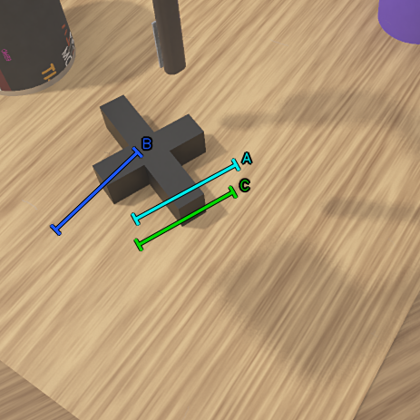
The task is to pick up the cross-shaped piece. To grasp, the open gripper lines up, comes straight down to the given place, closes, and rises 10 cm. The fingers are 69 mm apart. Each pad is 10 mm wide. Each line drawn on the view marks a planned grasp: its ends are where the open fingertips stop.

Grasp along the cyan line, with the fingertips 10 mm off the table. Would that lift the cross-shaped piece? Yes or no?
Yes
